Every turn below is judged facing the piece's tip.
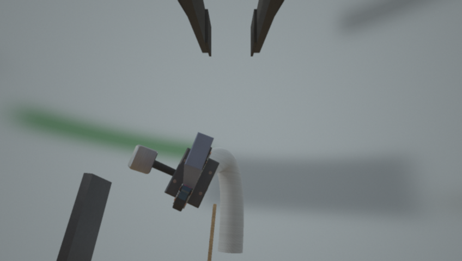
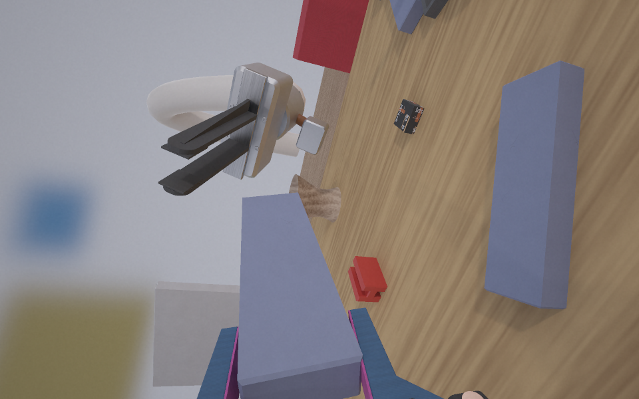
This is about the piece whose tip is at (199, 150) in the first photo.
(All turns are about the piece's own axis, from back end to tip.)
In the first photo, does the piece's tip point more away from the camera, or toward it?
Toward

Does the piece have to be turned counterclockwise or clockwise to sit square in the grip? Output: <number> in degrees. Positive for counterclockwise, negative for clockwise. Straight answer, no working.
-5

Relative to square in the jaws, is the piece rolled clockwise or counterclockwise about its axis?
Counterclockwise
